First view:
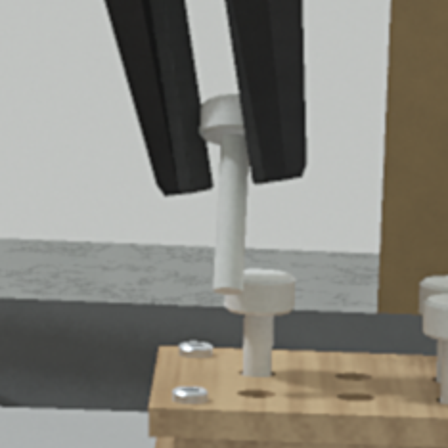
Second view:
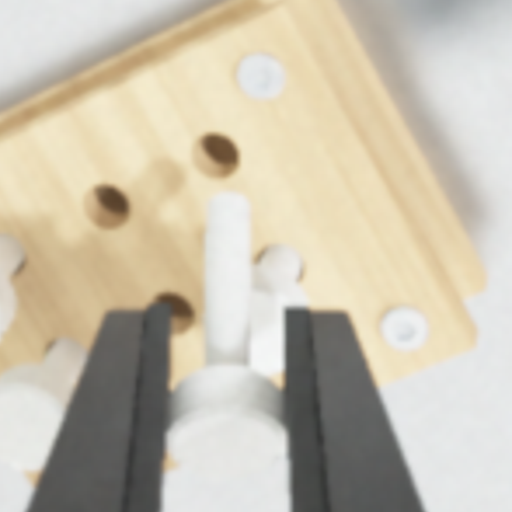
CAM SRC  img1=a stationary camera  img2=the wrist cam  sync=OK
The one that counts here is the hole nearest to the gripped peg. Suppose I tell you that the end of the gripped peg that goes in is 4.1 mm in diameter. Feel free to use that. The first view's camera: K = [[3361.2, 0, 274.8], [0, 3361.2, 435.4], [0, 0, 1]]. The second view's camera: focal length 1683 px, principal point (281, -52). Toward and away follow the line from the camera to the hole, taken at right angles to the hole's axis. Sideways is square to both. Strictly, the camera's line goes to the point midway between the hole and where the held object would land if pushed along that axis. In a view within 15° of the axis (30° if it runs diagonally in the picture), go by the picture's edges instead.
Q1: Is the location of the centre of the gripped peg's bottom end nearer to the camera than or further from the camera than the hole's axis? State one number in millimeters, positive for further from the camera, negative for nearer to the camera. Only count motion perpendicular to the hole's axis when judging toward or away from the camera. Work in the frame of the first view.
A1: 1.5

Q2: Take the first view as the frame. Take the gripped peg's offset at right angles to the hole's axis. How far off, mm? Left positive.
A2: 4.5 mm

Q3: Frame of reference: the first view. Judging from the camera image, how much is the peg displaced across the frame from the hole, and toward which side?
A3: 4.5 mm toward the left

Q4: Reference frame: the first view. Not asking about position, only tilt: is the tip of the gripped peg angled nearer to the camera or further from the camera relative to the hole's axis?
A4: nearer

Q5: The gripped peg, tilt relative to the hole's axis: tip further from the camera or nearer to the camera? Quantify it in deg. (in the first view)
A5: 25° nearer
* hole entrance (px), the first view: (256, 393)
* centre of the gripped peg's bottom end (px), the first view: (228, 291)
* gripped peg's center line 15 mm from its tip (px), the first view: (233, 187)
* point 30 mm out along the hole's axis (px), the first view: (263, 181)
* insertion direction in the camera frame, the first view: [-0.04, 0.97, 0.22]
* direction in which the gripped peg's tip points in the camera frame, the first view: [-0.05, 0.98, -0.21]
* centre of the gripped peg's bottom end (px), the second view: (228, 207)
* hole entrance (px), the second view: (215, 156)
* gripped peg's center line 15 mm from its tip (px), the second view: (227, 330)
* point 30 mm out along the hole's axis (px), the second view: (137, 287)
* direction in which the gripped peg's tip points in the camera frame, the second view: [-0.02, -0.62, 0.79]
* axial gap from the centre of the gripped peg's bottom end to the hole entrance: 14.2 mm
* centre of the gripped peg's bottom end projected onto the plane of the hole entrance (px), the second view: (258, 151)
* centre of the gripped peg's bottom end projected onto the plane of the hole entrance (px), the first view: (224, 390)

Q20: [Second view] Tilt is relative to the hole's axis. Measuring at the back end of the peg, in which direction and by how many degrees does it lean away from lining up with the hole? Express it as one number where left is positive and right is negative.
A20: -20°

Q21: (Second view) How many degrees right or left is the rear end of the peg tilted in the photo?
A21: 20° right.
